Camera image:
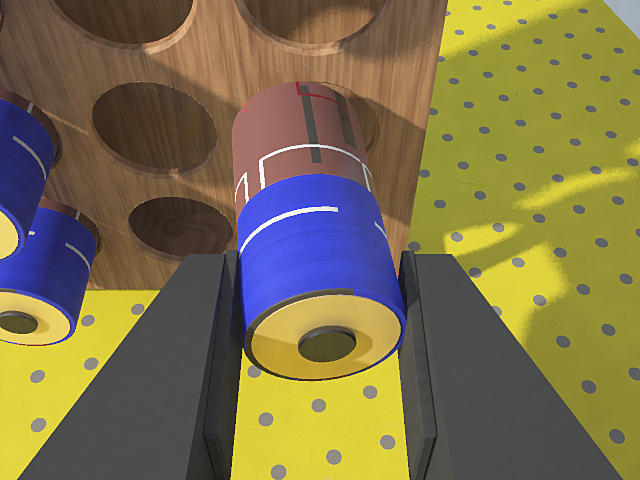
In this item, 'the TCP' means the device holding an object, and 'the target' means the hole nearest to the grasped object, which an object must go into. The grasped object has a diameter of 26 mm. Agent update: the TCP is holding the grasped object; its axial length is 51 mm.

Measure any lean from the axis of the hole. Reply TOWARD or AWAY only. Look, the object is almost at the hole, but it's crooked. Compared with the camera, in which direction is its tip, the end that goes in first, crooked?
AWAY

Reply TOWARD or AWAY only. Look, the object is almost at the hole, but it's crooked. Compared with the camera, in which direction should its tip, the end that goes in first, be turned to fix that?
TOWARD

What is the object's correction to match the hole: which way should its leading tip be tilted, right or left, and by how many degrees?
Right, 7 degrees

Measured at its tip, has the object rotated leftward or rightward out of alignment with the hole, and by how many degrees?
Leftward, 7°

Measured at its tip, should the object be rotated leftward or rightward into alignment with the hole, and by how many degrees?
Rightward, 7°

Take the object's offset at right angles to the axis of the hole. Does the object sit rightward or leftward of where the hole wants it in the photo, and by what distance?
Leftward, 3.9 mm

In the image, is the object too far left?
Yes

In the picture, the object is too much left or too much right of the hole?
Too much left

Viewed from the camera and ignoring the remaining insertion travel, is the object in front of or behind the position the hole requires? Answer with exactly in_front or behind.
in_front

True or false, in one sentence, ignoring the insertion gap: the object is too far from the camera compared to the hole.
False, it is not too far from the camera.
